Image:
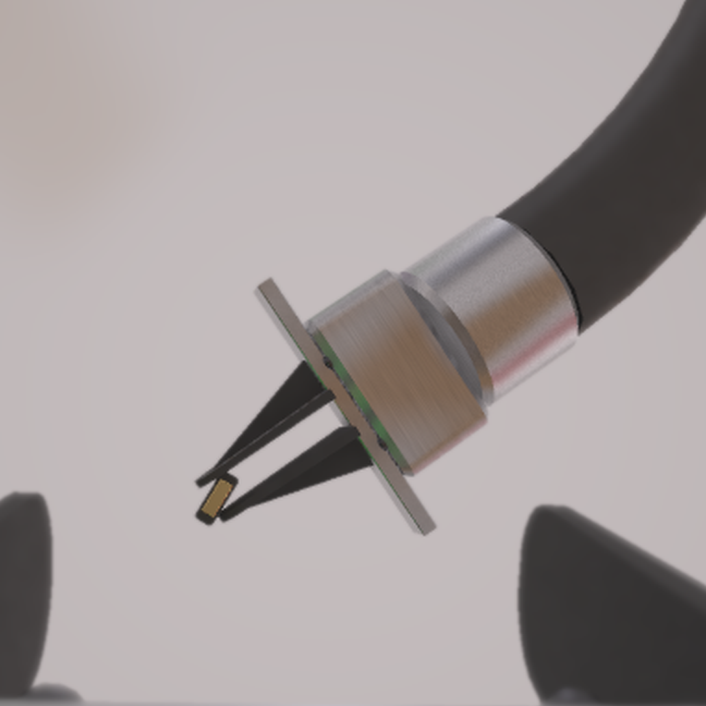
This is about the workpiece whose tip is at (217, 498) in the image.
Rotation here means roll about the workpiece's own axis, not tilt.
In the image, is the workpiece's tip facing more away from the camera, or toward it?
Toward
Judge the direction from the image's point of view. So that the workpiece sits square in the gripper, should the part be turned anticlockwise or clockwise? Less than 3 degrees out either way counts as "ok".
Clockwise
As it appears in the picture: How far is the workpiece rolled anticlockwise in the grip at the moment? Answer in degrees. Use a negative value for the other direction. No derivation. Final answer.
+24
